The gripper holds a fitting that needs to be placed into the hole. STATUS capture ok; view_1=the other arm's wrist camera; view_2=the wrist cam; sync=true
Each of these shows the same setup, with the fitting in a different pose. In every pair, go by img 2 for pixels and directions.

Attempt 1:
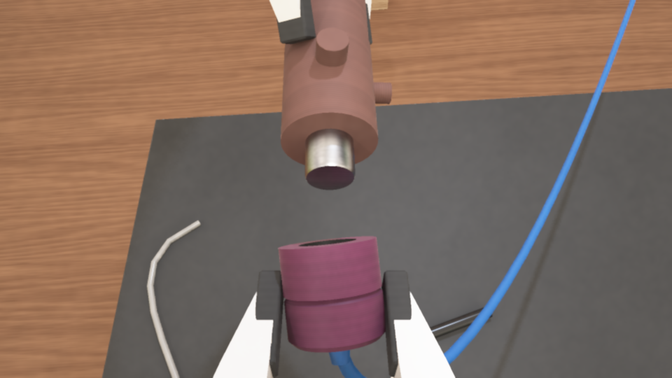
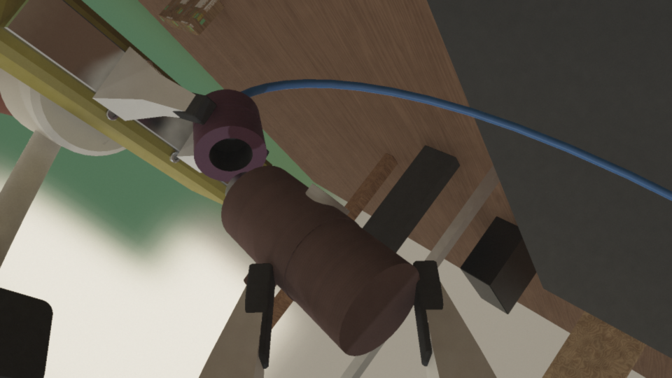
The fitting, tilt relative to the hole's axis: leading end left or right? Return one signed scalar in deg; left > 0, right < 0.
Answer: 25

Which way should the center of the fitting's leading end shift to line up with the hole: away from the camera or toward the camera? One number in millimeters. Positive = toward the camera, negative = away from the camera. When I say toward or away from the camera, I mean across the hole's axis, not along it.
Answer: 1.4

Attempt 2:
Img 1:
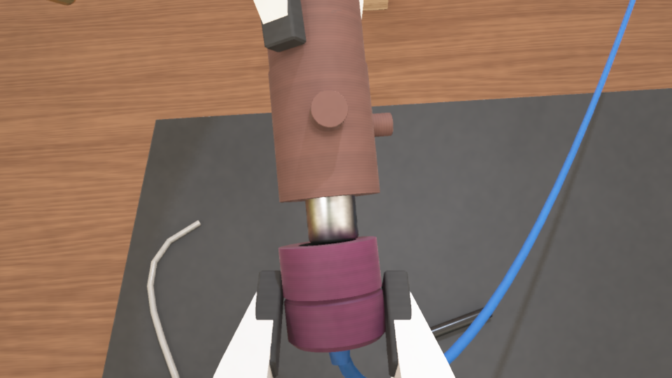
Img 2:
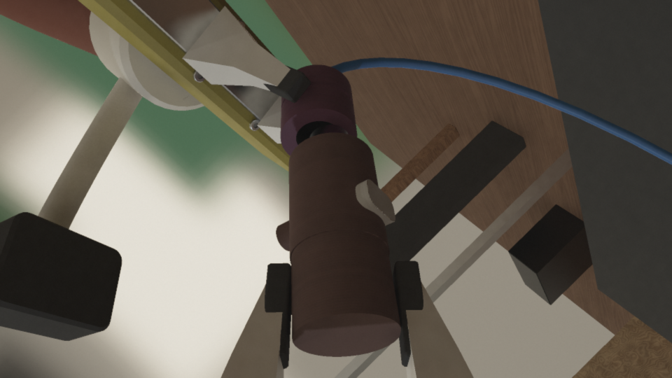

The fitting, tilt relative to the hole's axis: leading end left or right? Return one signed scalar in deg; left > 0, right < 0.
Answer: 1

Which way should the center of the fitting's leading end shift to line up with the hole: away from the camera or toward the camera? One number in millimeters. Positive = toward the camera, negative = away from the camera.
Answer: 0.1
